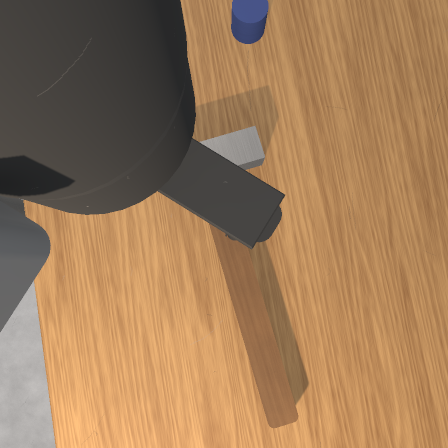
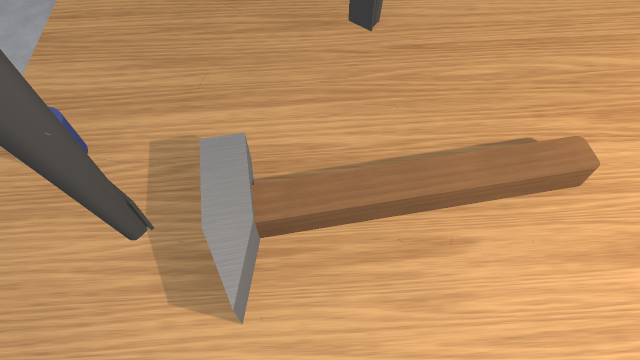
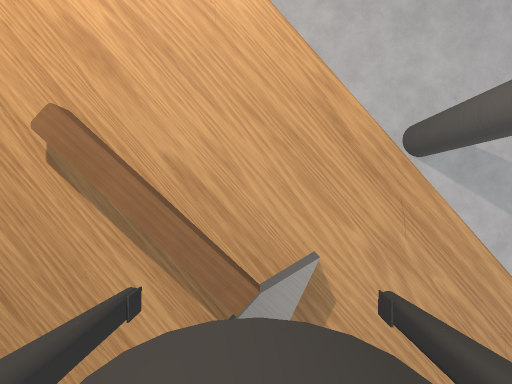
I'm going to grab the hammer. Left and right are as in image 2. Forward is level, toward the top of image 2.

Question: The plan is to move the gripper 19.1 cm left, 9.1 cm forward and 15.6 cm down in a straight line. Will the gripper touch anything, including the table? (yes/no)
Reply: yes
